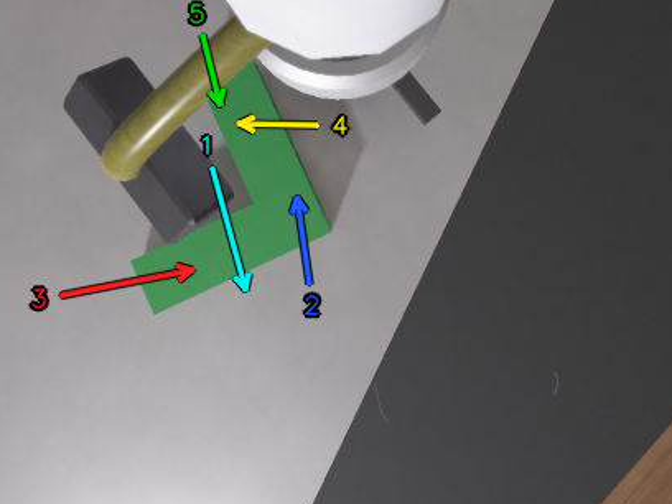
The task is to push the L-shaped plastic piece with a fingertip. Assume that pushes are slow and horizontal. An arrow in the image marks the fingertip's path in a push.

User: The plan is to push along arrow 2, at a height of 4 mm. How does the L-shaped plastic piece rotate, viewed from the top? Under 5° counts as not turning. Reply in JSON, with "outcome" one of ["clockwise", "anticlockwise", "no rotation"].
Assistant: {"outcome": "anticlockwise"}
